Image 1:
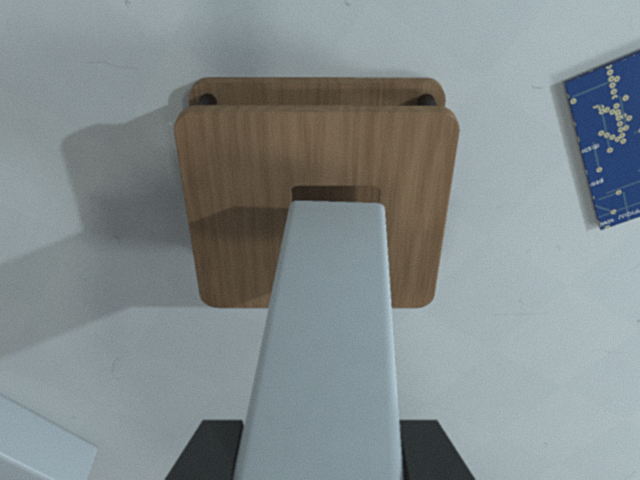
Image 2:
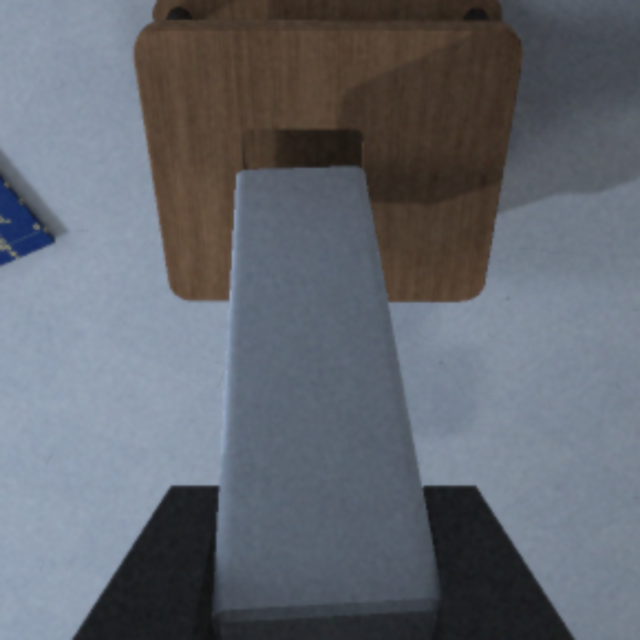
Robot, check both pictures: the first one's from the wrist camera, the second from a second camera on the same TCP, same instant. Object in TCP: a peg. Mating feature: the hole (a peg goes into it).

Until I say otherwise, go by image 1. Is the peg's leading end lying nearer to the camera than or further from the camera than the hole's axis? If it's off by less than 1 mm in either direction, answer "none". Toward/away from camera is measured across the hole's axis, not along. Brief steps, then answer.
Image 1: tip at (336, 240), hole at (334, 223)
Image 2: tip at (301, 217), hole at (303, 181)
Let g be the gap along the axis, d the offset away from image 1's camera, and s the offset to the right in image 1
s ≈ 0.2 mm
In image 1 it looks 4.4 mm out along the axis: 0.56 g + 0.83 d = 4.4
In image 2 it looks 7.0 mm out along the axis: 0.52 g - 0.85 d + 0.08 s = 7.0
Solving: g = 10.5 mm, d = -1.8 mm
So: Nearer

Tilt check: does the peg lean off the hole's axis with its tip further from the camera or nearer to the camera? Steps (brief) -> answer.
Tip at (336, 240)
50 mm back along its center line: (326, 384)
If it were straight, that would be at (342, 392)
The difference has a component of 7.6 px nearer to the camera
At about 3.51 px/mm, that's 7.6 / 3.51 = 2.2 mm
Its tail end leans asin(2.2 / 50) = 3° that way, so its tip points further from the camera
So: Further
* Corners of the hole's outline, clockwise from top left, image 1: (290, 185), (381, 185), (375, 258), (292, 258)
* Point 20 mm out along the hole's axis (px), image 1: (336, 268)
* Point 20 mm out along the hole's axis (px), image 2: (300, 238)
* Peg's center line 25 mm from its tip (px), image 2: (306, 305)
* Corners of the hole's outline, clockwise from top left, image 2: (240, 128), (364, 128), (360, 229), (247, 229)
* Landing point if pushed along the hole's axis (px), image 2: (302, 188)
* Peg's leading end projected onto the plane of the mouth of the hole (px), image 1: (335, 218)

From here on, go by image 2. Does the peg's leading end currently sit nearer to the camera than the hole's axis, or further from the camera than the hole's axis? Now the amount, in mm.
Further, 1.7 mm
